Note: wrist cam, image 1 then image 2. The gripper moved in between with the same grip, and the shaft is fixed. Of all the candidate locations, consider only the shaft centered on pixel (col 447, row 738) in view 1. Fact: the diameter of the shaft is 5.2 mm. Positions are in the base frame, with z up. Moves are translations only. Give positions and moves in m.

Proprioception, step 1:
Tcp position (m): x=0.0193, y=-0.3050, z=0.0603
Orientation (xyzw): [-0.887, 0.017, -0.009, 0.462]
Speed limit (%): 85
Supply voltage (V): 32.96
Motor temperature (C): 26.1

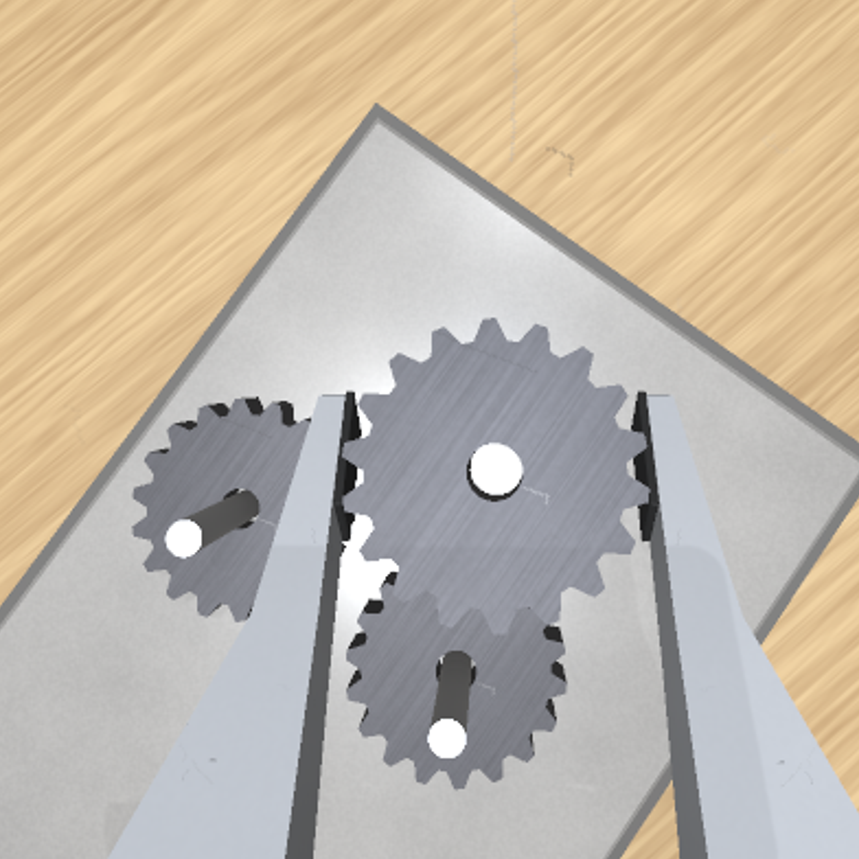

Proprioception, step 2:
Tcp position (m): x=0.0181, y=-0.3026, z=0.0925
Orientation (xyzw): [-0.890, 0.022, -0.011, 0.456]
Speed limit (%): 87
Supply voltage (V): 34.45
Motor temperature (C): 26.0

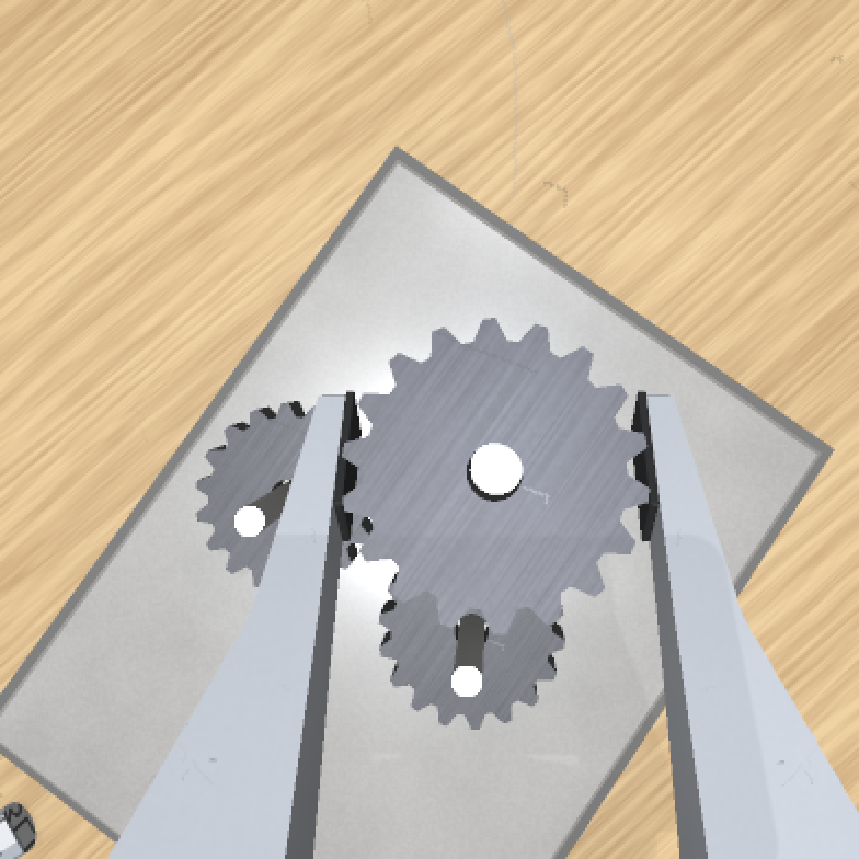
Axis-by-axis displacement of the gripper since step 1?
x=-0.0012, y=0.0024, z=0.0322
